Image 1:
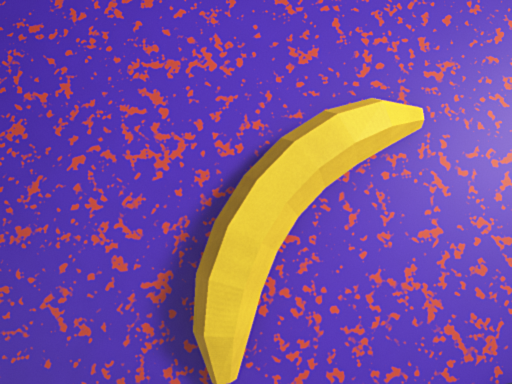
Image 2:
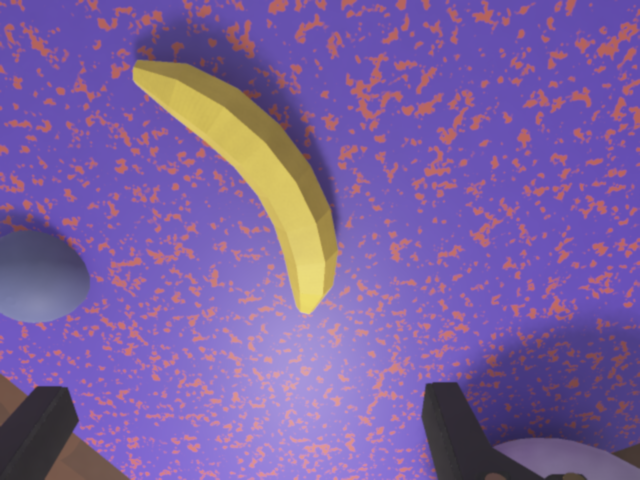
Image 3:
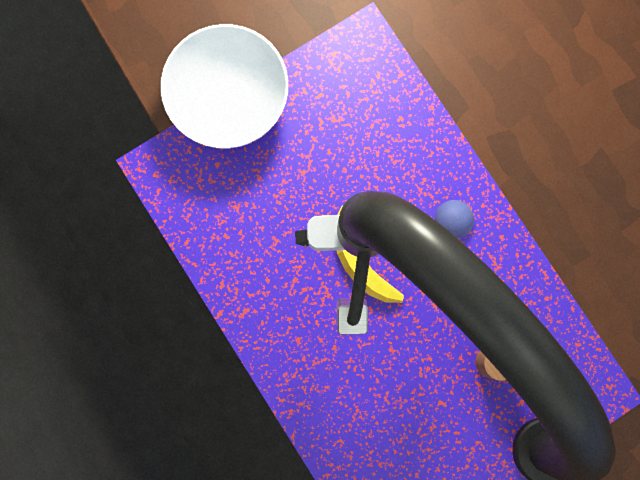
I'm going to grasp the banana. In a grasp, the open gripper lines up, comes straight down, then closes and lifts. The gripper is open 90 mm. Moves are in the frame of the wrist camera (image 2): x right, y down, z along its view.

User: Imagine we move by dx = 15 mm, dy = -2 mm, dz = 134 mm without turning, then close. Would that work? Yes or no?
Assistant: No
